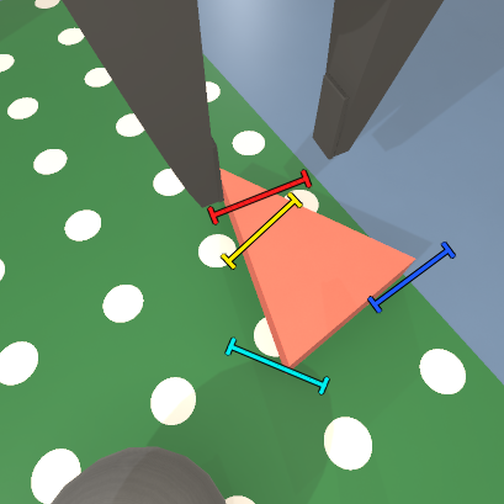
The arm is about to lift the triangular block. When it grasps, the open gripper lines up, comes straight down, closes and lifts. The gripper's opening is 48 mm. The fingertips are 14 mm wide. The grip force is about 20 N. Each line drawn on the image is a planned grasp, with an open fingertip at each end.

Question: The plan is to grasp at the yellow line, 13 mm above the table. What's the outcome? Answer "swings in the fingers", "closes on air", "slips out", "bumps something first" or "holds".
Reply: holds
